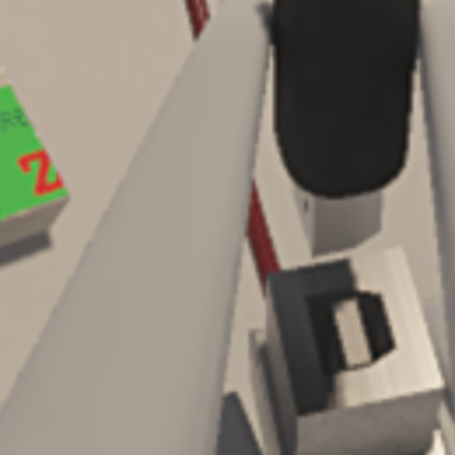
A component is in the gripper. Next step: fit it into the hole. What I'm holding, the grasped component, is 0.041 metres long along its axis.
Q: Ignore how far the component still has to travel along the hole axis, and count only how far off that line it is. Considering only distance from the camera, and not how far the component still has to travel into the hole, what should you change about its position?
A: Move it closer to the camera
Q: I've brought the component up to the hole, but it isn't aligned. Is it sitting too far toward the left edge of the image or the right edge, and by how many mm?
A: The left edge, 2 mm
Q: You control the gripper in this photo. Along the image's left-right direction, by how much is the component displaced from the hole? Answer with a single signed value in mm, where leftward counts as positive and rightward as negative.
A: +2 mm
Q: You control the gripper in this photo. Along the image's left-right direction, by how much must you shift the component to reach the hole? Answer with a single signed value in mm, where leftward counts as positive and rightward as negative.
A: -2 mm
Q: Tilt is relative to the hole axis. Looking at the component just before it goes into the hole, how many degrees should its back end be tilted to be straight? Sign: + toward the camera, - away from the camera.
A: +2°
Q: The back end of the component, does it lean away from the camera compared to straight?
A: Yes
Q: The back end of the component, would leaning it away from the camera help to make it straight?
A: No
